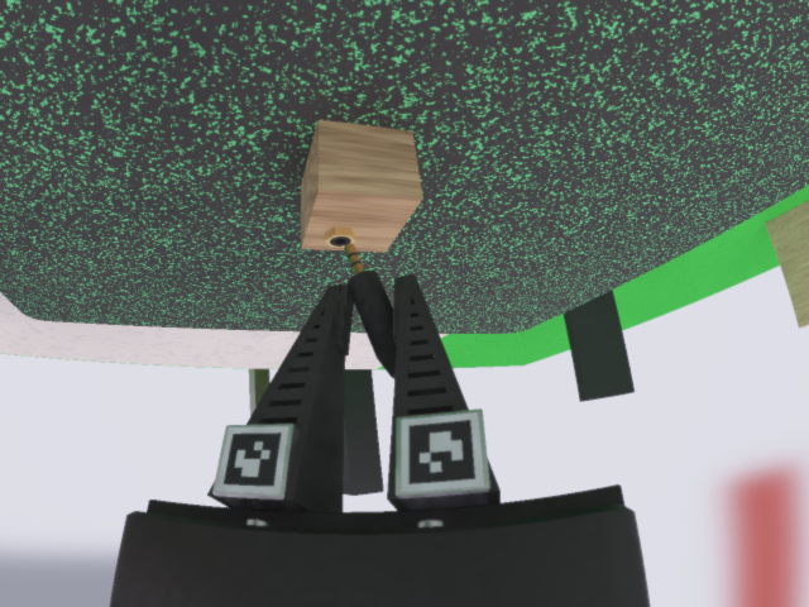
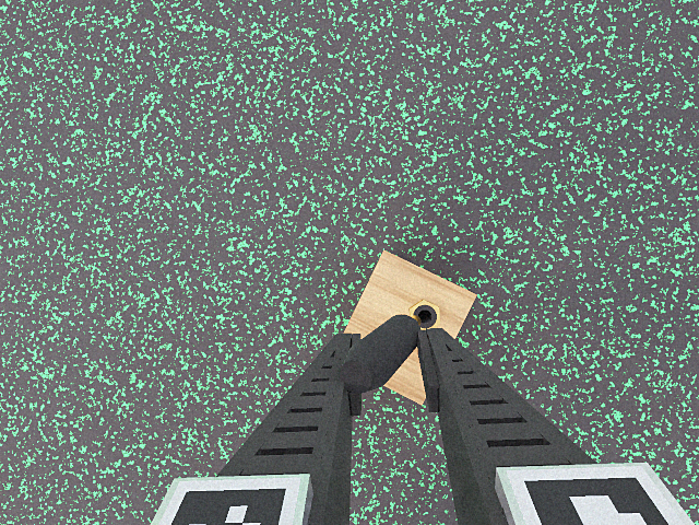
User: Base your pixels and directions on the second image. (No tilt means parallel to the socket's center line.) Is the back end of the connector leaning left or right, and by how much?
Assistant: Left, 17°
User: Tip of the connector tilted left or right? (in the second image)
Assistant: Right
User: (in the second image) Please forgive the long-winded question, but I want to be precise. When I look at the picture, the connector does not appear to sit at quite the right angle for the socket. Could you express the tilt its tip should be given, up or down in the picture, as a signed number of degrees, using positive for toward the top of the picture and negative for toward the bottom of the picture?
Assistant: -6°
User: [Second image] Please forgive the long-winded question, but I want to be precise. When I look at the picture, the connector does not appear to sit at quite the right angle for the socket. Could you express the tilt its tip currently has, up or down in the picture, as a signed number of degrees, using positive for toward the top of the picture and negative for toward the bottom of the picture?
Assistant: +6°
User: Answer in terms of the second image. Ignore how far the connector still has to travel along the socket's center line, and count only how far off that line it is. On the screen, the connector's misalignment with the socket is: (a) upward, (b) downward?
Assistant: (b) downward
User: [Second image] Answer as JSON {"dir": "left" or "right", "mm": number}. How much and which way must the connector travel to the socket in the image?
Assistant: {"dir": "right", "mm": 3}
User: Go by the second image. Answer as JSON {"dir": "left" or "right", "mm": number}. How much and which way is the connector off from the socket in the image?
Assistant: {"dir": "left", "mm": 3}
